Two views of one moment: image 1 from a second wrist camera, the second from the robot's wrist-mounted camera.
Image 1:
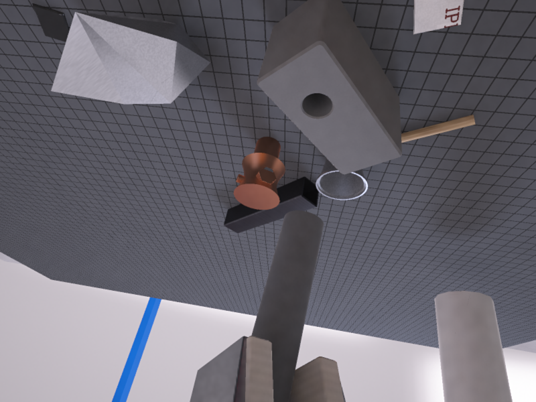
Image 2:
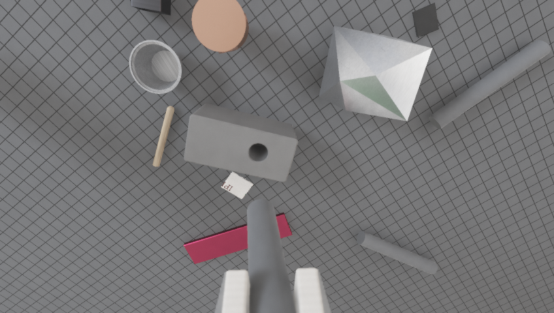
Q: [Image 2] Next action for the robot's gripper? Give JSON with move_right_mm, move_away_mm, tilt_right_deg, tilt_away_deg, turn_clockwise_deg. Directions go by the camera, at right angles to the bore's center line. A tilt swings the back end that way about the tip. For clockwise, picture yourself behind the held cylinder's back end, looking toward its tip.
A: {"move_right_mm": -3.6, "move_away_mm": -5.9, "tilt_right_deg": -5, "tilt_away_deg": 2, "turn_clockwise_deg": 0}
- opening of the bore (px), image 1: (317, 106)
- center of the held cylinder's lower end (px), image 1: (303, 221)
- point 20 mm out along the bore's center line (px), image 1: (312, 138)
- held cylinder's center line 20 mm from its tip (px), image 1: (290, 277)
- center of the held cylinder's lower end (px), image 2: (260, 211)
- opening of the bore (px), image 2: (258, 152)
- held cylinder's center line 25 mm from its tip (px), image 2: (264, 244)
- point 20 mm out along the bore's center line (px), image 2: (257, 164)
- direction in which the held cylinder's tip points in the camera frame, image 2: [-0.11, -0.34, 0.94]
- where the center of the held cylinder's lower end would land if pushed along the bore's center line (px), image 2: (262, 160)
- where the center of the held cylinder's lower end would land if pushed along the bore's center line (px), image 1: (321, 94)
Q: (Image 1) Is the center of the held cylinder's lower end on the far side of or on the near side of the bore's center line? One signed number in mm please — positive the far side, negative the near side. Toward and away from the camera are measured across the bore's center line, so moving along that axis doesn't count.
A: -6.8
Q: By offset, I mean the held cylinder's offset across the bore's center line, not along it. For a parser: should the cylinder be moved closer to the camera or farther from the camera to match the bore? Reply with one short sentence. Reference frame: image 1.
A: It should be moved farther from the camera.
